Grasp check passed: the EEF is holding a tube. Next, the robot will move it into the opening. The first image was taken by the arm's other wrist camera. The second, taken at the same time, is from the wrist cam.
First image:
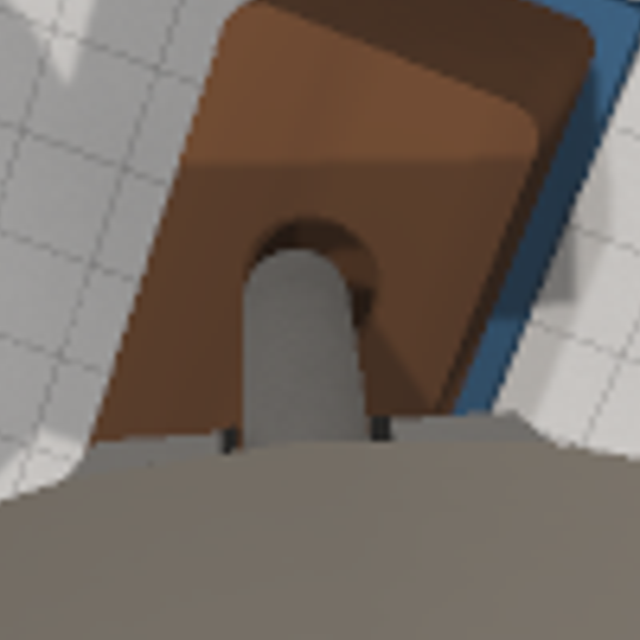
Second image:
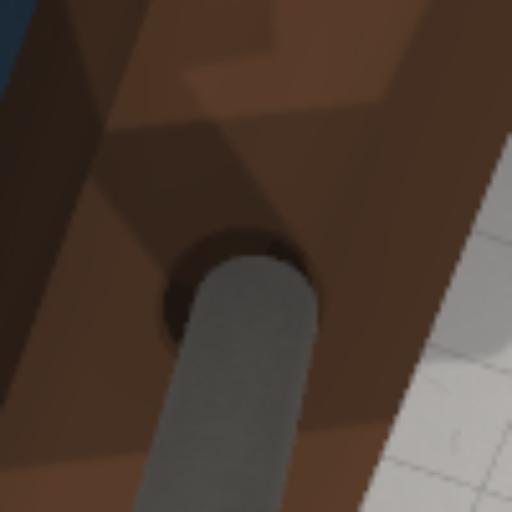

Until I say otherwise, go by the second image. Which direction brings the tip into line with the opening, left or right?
Left

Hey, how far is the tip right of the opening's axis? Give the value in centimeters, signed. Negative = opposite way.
0.08

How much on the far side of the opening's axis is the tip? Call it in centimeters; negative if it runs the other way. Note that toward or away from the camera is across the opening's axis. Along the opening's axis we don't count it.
-0.03

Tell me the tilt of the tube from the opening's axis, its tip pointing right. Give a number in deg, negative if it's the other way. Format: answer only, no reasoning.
14

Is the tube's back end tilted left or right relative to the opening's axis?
Left
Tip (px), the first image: [296, 300]
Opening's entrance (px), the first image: [311, 285]
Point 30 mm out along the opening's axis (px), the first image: [205, 415]
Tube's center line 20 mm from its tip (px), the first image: [302, 382]
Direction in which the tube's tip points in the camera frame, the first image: [-0.03, -0.37, 0.93]
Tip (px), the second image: [256, 312]
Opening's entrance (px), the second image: [240, 306]
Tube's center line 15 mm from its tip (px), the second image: [230, 416]
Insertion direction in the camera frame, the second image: [-0.27, -0.35, 0.90]
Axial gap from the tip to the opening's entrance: 0.25 cm
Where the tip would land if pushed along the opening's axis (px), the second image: [250, 298]
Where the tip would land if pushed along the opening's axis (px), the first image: [303, 291]

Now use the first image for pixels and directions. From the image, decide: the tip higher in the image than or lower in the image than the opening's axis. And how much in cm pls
0.05 cm lower
